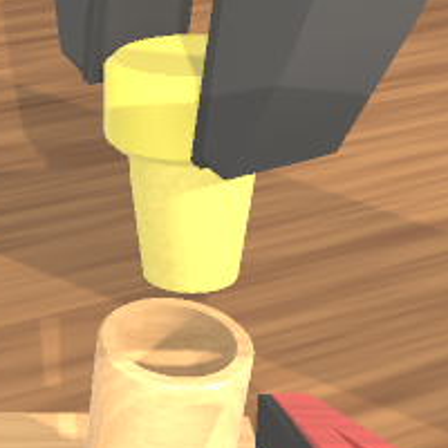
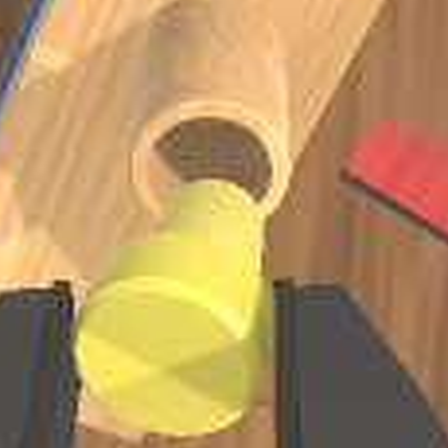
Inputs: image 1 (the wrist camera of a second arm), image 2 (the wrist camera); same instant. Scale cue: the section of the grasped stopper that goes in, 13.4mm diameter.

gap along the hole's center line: 10.0 mm
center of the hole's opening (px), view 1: [175, 339]
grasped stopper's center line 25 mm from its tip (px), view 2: [163, 364]
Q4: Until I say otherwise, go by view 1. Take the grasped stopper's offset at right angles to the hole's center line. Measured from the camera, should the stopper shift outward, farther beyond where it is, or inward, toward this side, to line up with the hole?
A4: Outward
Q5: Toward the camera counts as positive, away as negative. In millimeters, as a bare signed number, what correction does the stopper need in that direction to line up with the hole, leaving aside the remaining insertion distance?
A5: -0.8
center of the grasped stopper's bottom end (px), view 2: [216, 221]
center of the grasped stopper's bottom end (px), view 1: [190, 273]
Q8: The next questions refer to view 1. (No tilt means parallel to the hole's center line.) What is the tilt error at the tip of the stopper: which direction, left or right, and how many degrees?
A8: Right, 7°
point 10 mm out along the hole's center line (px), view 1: [186, 268]
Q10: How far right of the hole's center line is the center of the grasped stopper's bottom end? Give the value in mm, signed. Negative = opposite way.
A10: 0.5
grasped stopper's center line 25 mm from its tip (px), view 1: [193, 55]
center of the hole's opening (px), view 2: [209, 172]
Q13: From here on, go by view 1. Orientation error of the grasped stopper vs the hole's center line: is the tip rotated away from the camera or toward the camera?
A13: toward
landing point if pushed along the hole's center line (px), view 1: [179, 344]
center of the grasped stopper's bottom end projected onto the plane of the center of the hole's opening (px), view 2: [217, 172]
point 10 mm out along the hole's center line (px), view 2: [207, 220]
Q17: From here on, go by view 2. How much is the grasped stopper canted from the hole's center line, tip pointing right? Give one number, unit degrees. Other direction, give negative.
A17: 10
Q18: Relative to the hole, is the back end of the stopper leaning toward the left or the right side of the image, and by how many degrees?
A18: Toward the left side, 10 degrees
